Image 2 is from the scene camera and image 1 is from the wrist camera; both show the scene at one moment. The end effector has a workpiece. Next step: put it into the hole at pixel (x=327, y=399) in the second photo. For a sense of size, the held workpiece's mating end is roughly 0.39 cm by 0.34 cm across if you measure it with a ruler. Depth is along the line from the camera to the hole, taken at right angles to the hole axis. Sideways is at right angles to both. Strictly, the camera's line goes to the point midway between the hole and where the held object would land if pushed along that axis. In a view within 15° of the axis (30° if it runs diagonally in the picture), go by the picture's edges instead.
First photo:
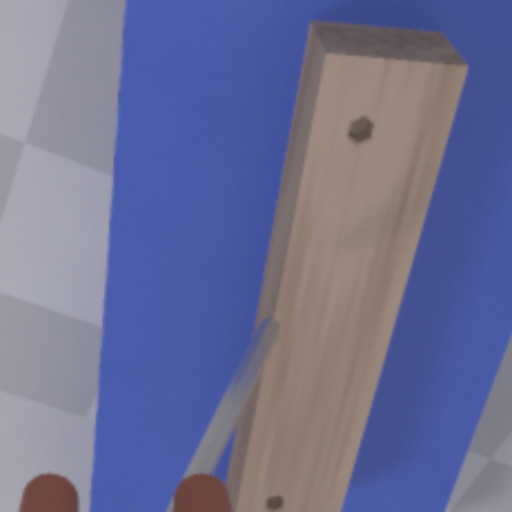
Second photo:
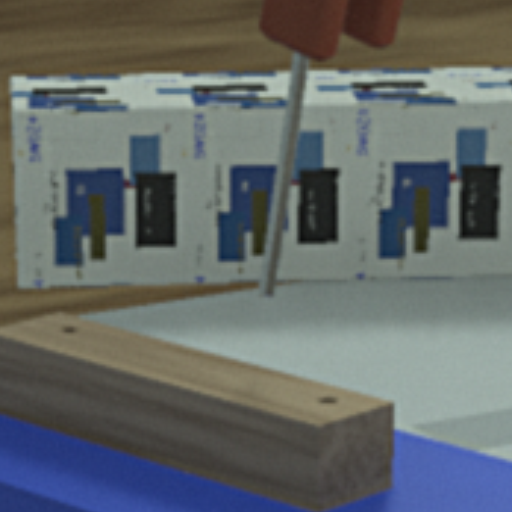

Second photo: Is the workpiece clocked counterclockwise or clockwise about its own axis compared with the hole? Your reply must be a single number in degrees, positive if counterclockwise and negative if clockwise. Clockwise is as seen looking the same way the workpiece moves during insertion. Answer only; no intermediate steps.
+5
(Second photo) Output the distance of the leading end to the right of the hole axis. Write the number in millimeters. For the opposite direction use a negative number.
-13.2
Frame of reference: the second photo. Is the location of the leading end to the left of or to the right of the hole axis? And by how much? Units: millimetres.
Left, 13.2 mm
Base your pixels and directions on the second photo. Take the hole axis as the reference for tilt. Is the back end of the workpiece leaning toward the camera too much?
No
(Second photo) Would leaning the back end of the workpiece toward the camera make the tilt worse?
No
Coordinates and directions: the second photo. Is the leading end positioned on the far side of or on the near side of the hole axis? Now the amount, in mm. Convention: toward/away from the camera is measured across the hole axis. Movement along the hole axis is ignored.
Far side, 28.5 mm
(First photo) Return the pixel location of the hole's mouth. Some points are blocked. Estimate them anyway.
[361, 130]
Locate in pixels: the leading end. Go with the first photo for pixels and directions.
[271, 326]
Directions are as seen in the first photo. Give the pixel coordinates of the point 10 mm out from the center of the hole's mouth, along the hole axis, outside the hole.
[372, 153]
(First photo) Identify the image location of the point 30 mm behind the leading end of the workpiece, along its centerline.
[218, 433]
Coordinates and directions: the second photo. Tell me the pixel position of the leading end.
[266, 296]
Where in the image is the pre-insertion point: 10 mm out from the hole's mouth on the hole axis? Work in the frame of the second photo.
[327, 353]
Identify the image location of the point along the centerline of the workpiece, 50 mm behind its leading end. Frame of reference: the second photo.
[300, 65]
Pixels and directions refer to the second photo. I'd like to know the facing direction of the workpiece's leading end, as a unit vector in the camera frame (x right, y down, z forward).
[-0.15, 0.99, 0.06]
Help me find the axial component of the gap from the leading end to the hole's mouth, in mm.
14.6 mm
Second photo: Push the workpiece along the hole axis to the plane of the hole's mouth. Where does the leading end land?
[265, 362]
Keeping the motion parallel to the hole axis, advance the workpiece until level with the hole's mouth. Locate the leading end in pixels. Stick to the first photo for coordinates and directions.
[263, 286]
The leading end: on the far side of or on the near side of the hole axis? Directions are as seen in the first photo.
Far side
